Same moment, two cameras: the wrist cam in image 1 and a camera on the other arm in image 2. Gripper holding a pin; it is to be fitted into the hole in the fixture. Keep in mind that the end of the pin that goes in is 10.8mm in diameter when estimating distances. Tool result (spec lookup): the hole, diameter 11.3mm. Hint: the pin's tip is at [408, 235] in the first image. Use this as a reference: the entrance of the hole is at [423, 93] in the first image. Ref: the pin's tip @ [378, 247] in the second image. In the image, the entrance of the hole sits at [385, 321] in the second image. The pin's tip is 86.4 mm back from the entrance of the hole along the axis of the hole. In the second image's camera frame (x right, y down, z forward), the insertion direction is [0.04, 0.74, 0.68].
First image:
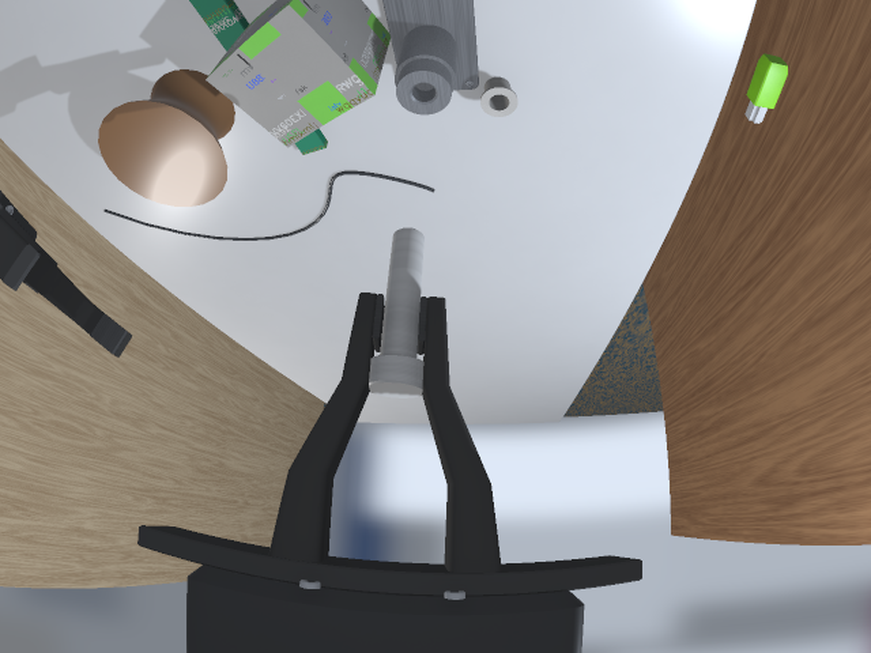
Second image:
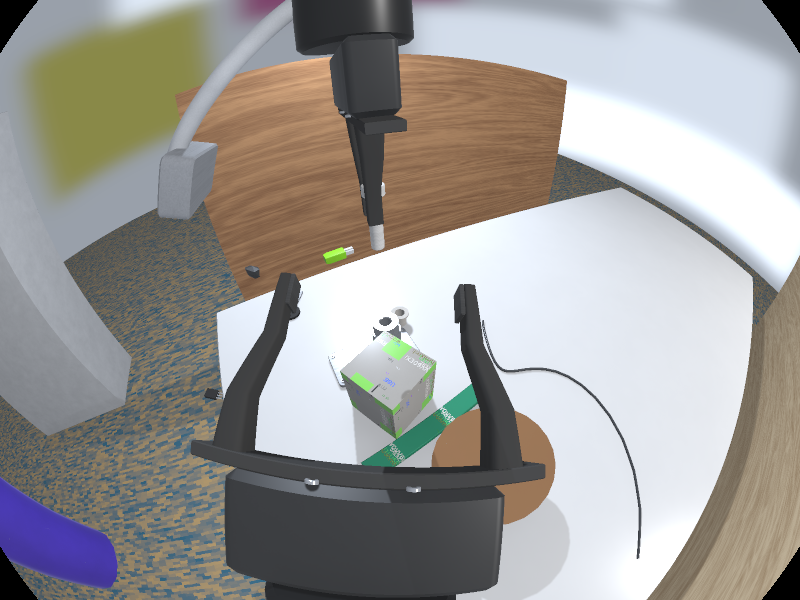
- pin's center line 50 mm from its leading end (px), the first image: [396, 377]
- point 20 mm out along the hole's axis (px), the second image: [383, 306]
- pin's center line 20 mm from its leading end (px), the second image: [376, 225]
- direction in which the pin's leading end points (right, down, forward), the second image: [0.04, 0.73, 0.68]
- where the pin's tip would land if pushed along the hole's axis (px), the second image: [385, 321]
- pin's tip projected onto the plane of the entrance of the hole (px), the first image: [423, 93]
